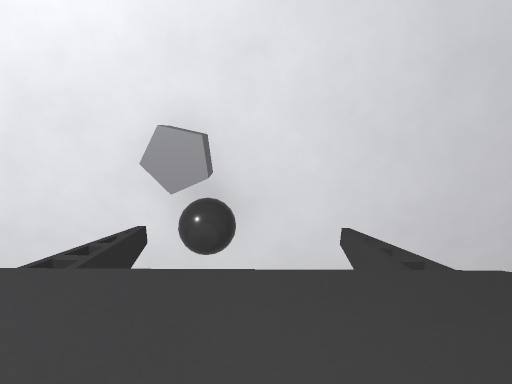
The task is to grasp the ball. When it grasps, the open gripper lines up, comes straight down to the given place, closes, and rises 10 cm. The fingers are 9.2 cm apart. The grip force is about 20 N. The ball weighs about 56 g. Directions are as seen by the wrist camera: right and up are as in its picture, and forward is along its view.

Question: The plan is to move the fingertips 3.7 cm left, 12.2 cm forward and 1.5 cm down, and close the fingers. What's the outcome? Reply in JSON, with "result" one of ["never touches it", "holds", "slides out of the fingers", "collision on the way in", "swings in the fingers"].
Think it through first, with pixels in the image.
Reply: Open fingertips: [164, 227] and [259, 228]
Their height above the table: 3.5 cm
Way in: clear.
The fingers overlap it by 2.1 cm from their tips.
Width at the pads: 5.4 cm
Once gripped, the pads press on it about 10° from head-on.
Weight: about 56 g
Center of mass: [207, 225], 0.1 cm horizontally from the middle of where it's gripped
The pads can hold that.
Answer: {"result": "holds"}
